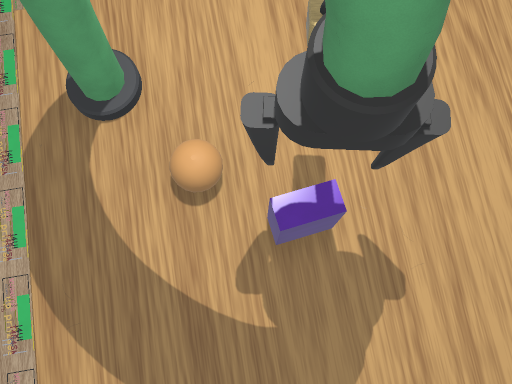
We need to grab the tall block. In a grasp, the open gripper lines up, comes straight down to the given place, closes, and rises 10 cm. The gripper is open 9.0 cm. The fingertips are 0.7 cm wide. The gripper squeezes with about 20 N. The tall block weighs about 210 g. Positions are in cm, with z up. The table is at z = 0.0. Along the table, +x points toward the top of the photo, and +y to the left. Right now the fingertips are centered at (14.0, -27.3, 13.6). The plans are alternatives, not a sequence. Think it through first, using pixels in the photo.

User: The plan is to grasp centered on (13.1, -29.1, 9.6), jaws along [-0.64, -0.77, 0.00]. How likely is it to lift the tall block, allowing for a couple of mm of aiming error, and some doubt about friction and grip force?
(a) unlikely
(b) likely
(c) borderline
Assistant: Open fingertips: (300, 156) and (371, 212)
Their height above the table: 9.6 cm
Way in: clear.
The fingers overlap it by 0.3 cm from their tips.
They meet a corner or a slope.
That's too steep for friction to hold.
Answer: a

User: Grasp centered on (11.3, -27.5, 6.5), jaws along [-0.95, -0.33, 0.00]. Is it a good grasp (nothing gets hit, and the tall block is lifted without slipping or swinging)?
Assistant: Open fingertips: (301, 169) and (331, 248)
Their height above the table: 6.5 cm
Way in: clear.
The fingers overlap it by 3.4 cm from their tips.
Width at the pads: 3.4 cm
Once gripped, the pads press on it head-on.
Weight: about 210 g
Center of mass: (303, 214), 1.3 cm horizontally from the middle of where it's gripped
The pads can hold that.
Answer: Yes.

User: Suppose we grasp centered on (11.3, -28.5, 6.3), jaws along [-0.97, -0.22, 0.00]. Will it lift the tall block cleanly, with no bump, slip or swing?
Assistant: Open fingertips: (314, 168) and (336, 250)
Their height above the table: 6.3 cm
Way in: clear.
The fingers overlap it by 3.6 cm from their tips.
Width at the pads: 3.4 cm
Once gripped, the pads press on it head-on.
Weight: about 210 g
Center of mass: (303, 214), 2.2 cm horizontally from the middle of where it's gripped
The pads can hold that.
Answer: Yes.
